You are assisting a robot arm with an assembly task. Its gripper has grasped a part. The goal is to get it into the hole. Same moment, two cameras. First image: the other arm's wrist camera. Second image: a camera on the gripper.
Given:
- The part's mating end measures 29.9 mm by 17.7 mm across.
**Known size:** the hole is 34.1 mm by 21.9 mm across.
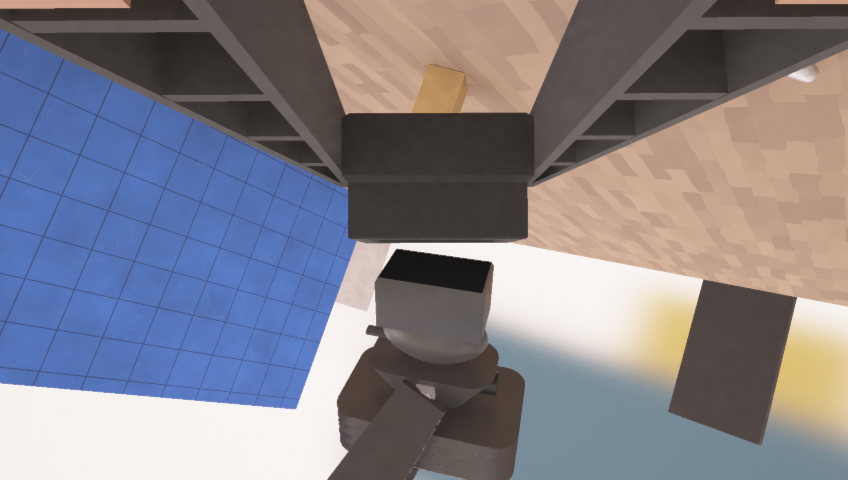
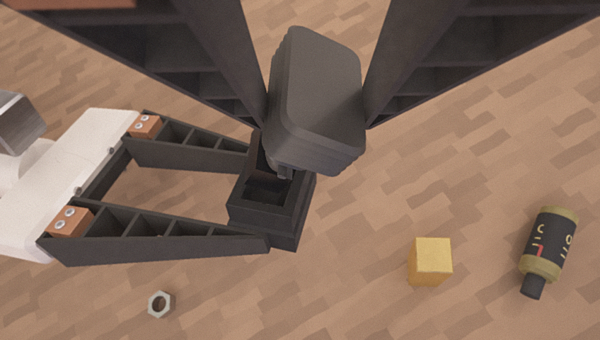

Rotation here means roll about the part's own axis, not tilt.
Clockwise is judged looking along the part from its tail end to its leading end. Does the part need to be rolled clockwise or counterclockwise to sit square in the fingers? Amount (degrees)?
Counterclockwise, 2°
